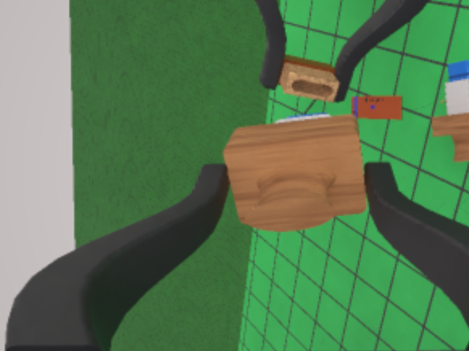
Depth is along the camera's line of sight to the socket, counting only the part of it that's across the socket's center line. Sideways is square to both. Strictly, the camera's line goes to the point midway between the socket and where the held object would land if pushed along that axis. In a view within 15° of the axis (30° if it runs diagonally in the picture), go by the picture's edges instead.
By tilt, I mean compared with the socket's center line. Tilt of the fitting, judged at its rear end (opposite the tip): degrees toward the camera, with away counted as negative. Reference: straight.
11°
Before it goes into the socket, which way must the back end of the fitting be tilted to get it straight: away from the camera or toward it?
The back end must be tilted 11° away from the camera.
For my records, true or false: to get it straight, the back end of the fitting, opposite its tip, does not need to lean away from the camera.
False
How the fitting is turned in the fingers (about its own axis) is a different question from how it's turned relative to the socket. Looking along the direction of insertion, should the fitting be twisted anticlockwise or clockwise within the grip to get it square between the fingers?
clockwise
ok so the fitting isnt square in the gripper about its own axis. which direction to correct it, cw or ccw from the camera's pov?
cw
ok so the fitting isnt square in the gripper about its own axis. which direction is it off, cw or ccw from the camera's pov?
ccw
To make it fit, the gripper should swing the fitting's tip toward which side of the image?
Left
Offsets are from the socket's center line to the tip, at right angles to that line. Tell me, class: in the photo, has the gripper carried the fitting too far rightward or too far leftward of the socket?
It has carried it too far leftward.
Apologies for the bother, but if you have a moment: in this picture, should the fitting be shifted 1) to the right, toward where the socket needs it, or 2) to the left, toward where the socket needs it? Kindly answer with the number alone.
1
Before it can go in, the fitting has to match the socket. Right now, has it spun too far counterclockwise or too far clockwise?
counterclockwise
